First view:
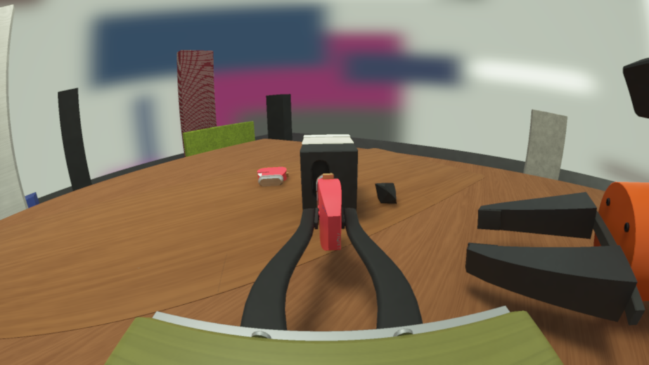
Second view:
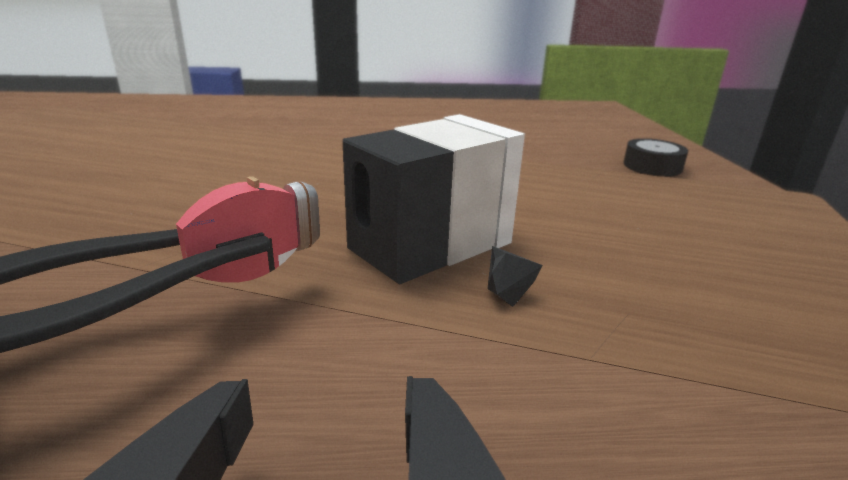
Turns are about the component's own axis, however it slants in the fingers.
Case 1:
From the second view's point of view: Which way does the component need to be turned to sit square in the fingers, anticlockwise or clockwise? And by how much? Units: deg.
0 degrees
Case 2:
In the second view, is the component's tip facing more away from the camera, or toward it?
away
